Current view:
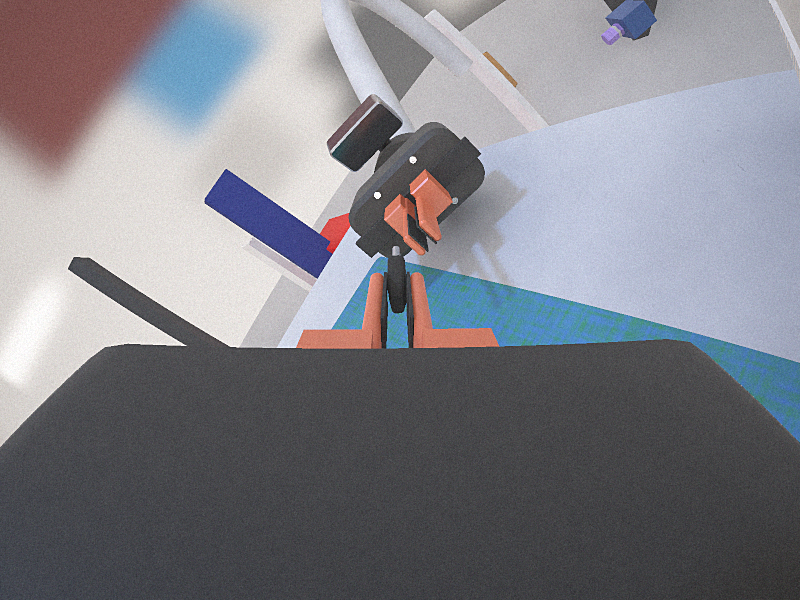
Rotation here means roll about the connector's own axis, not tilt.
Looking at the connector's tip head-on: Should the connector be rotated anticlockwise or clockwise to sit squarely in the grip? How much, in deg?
5.2° anticlockwise

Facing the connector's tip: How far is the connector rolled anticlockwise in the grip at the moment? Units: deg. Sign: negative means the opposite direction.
-5.2

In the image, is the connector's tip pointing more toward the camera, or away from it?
away
